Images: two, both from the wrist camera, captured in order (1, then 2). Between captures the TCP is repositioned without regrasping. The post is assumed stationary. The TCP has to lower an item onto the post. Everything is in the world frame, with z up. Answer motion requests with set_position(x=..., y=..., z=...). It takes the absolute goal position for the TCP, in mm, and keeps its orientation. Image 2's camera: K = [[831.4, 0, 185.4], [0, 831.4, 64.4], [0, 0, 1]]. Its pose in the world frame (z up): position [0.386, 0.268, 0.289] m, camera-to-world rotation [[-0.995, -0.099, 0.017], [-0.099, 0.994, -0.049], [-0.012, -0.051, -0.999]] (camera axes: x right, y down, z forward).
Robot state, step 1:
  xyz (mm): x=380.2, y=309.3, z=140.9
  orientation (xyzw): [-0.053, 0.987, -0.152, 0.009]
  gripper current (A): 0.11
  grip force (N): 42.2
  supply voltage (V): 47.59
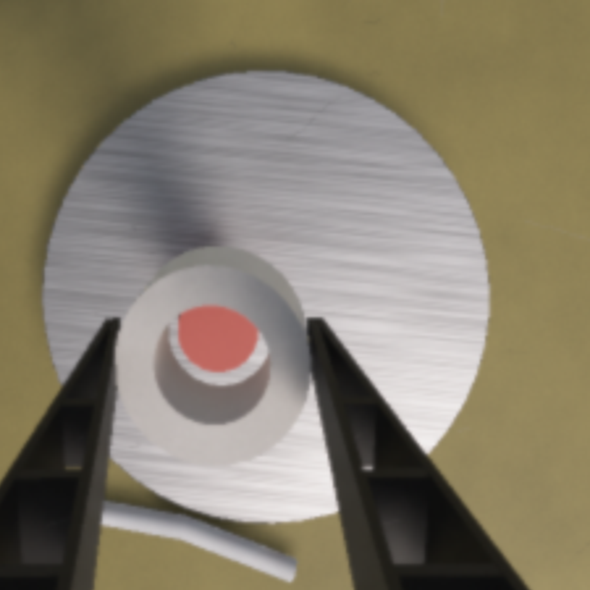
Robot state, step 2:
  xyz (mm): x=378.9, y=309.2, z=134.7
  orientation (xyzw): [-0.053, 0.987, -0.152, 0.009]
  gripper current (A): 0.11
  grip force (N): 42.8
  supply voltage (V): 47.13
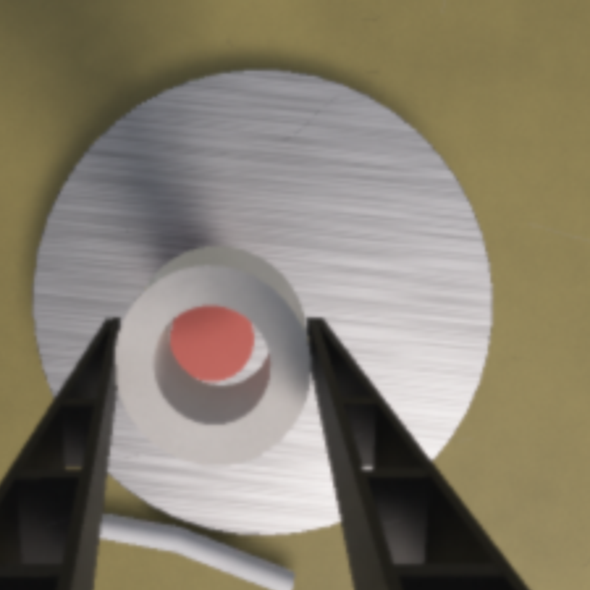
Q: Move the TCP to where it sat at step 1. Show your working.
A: Now at x=378.9, y=309.2, z=134.7
Move by x=1.3, y=0.1, z=6.2
x: 378.9 + 1.3 = 380.2
y: 309.2 + 0.1 = 309.3
z: 134.7 + 6.2 = 140.9
=> set_position(x=380.2, y=309.3, z=140.9)
